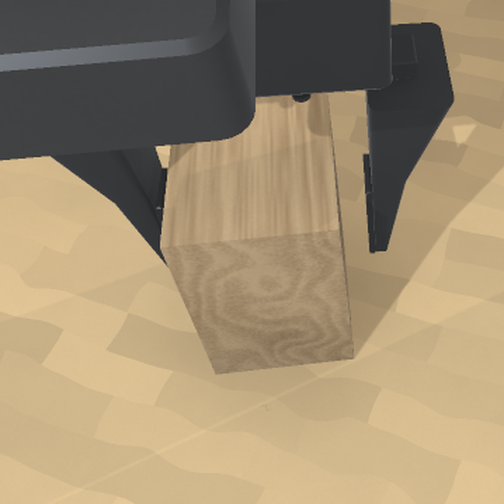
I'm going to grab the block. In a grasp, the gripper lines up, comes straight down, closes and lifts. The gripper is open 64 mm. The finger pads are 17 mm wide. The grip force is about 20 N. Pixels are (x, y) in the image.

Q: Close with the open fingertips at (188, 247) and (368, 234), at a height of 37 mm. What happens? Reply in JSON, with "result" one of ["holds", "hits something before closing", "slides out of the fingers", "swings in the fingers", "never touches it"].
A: {"result": "holds"}
